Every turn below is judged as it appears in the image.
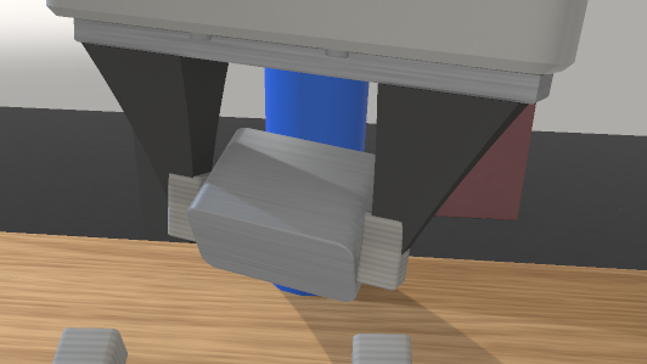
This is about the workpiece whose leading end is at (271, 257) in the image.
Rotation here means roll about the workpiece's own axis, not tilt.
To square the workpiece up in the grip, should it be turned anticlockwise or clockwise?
Anticlockwise

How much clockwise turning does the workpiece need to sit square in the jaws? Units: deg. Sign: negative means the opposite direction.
-5
